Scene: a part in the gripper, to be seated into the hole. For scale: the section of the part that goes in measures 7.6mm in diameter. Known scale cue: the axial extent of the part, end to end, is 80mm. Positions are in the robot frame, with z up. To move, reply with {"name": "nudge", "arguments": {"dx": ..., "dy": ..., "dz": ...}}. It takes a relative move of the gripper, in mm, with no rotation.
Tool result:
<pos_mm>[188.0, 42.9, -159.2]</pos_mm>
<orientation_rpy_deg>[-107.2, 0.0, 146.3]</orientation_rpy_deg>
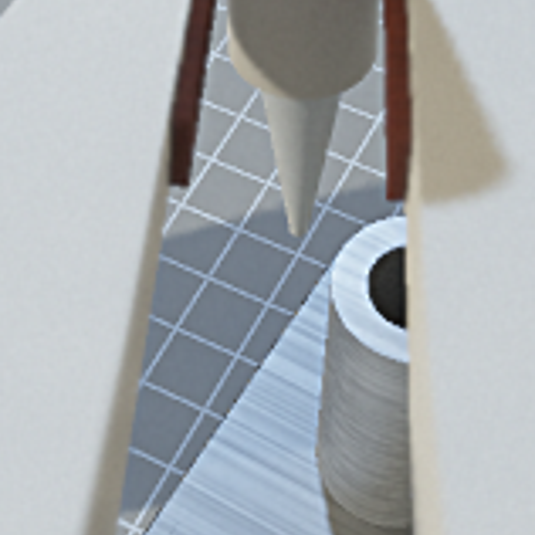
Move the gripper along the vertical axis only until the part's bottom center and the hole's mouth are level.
{"name": "nudge", "arguments": {"dx": 0.0, "dy": 0.0, "dz": -19.5}}
